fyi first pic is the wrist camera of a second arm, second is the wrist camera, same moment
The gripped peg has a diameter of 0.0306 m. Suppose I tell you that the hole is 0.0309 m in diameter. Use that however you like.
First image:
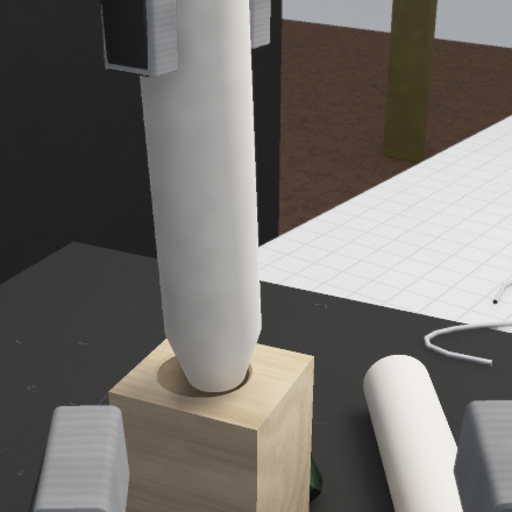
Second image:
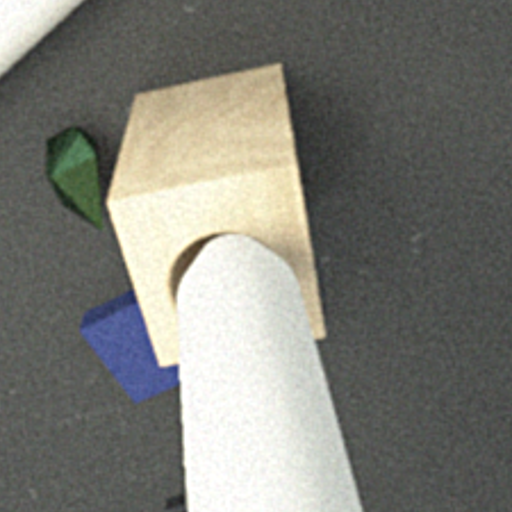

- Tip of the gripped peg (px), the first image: (216, 375)
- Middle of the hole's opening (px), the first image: (203, 370)
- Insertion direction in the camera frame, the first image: [0.01, 0.90, 0.43]
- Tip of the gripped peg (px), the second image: (233, 266)
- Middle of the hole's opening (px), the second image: (226, 286)
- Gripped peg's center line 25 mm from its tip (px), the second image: (241, 315)
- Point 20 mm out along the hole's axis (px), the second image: (225, 326)
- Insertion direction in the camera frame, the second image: [0.00, -0.63, 0.78]
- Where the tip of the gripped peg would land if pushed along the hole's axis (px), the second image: (233, 263)
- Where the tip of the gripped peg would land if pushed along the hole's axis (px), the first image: (216, 380)

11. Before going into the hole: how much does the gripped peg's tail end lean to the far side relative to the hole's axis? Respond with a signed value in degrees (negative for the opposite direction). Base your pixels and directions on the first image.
-4

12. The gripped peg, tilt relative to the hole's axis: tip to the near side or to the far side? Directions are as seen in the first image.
Far side

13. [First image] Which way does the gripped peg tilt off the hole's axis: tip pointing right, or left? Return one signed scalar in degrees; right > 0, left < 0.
2

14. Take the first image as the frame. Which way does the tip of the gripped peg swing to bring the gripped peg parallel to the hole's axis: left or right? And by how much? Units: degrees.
2° left

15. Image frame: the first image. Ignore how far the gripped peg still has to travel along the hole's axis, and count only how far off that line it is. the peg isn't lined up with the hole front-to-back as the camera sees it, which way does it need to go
back, away from the camera
